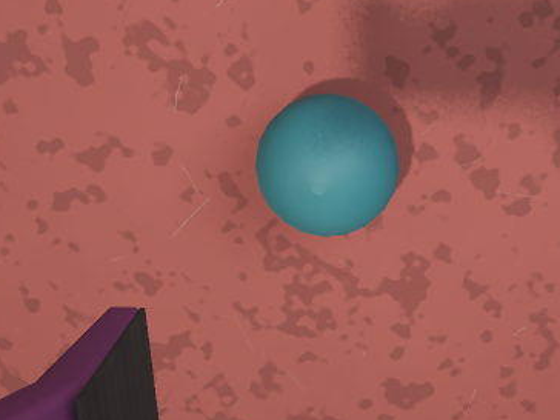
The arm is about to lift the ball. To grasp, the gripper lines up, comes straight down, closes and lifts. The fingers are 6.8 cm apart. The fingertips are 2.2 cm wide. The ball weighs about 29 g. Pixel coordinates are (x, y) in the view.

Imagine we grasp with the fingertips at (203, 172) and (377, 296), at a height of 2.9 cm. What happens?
It slips out as the fingers close.
